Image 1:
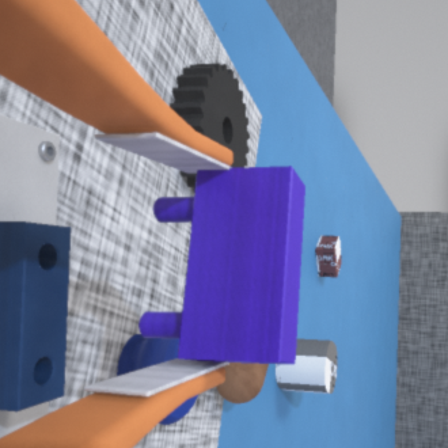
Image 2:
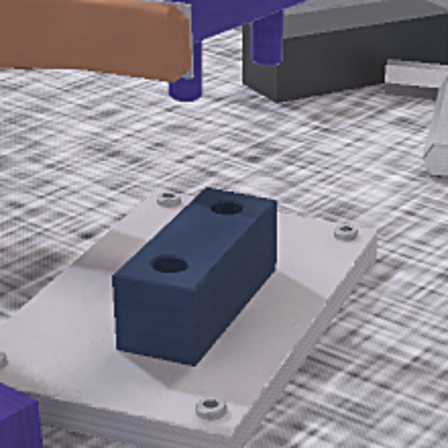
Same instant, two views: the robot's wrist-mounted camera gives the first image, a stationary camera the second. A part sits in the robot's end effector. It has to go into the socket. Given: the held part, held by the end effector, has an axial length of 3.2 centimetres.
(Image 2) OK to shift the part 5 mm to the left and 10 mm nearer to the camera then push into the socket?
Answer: Not yet. Twist the part 12° anticlockwise, as seen from its back end. Then make that move, and slide it straight in.
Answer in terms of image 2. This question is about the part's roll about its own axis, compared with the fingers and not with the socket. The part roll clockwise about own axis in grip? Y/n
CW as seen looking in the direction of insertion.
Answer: yes
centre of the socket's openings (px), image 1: (47, 313)
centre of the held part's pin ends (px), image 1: (151, 265)
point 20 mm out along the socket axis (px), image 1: (127, 317)
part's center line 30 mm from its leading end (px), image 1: (283, 266)
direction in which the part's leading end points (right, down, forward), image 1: [-0.98, 0.00, 0.19]
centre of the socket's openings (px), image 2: (199, 234)
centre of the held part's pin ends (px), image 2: (228, 79)
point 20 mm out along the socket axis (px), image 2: (197, 125)
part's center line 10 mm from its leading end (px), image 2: (228, 21)
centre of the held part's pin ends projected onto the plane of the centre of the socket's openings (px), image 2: (228, 210)
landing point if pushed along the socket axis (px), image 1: (52, 262)
